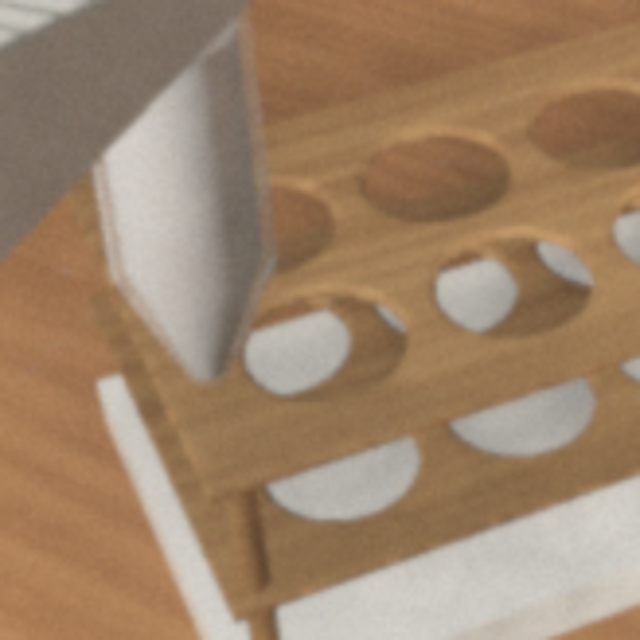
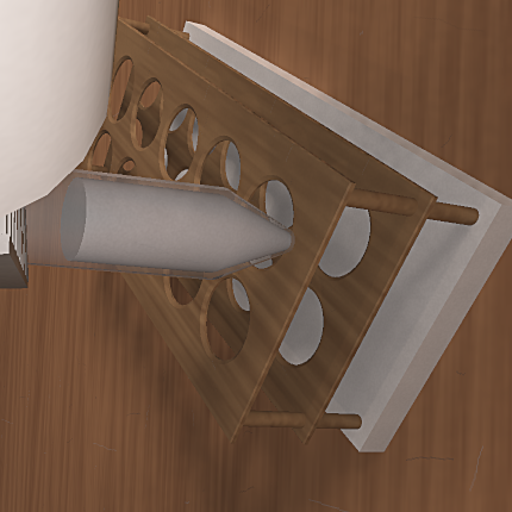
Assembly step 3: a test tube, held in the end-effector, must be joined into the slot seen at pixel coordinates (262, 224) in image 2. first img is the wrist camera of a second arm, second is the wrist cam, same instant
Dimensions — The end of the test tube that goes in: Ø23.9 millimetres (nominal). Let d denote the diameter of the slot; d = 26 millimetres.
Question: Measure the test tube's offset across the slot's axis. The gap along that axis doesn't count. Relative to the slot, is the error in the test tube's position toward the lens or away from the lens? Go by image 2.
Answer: Toward the lens
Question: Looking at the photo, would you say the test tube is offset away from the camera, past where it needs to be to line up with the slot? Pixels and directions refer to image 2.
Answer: No
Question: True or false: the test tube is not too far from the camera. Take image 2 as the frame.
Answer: True
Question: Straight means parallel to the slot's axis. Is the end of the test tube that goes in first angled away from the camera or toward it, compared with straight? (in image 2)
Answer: toward
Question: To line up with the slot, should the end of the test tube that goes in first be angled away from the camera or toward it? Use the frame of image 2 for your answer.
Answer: away
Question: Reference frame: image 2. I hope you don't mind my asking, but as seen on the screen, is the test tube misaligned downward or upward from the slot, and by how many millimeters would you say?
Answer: Downward, 3.7 mm
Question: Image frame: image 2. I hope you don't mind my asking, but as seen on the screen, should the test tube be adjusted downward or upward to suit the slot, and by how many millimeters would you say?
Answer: Upward, 3.7 mm
